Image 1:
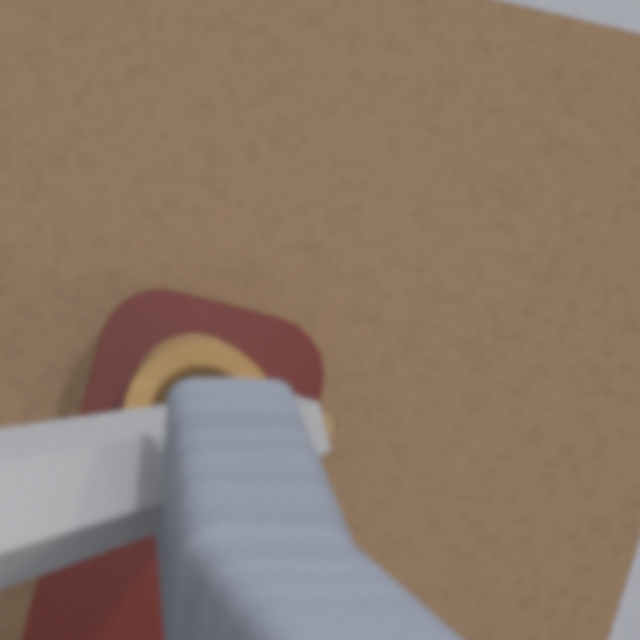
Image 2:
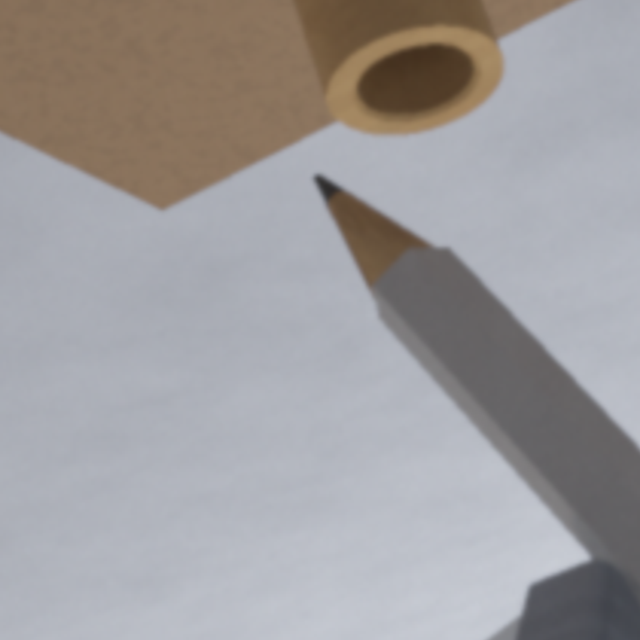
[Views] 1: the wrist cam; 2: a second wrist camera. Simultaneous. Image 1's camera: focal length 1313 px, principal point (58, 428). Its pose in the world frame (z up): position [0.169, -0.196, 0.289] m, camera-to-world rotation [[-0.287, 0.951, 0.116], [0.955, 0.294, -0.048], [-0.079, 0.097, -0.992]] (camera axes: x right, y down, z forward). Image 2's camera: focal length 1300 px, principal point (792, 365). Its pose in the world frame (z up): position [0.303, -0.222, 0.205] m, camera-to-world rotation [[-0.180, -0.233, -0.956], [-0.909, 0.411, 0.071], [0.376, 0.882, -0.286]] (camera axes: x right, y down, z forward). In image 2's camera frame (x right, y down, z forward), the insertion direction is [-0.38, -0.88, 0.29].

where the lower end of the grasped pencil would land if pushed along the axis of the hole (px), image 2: (311, 160)
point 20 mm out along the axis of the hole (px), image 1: (205, 434)
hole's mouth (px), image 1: (200, 418)
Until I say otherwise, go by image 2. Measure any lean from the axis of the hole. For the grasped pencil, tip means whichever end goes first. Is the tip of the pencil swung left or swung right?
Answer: It's swung left.
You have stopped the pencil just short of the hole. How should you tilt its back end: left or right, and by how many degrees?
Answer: Left, 19°
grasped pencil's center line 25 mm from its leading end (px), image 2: (442, 313)
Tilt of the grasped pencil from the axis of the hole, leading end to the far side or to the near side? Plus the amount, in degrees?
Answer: far side, 13°
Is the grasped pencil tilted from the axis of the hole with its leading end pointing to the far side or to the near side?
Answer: far side
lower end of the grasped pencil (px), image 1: (333, 423)
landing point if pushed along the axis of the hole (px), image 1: (331, 421)
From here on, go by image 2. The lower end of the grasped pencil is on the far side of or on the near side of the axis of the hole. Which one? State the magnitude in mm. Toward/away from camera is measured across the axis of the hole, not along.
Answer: far side, 9 mm
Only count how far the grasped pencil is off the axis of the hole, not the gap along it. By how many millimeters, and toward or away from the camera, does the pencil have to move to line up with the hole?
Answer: 9 mm toward the camera.
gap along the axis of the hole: 2 mm
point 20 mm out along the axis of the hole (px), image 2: (474, 240)
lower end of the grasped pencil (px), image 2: (317, 177)
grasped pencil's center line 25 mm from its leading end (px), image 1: (269, 439)
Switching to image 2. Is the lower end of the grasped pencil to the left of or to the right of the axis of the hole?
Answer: left
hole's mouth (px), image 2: (418, 84)
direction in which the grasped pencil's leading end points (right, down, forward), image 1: [0.46, -0.07, 0.88]
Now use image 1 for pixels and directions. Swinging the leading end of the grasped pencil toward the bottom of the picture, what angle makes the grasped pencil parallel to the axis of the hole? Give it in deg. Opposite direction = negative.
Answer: -1
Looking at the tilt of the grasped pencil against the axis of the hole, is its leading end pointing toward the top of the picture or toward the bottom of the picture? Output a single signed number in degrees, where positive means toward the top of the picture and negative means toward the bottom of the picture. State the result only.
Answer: -1
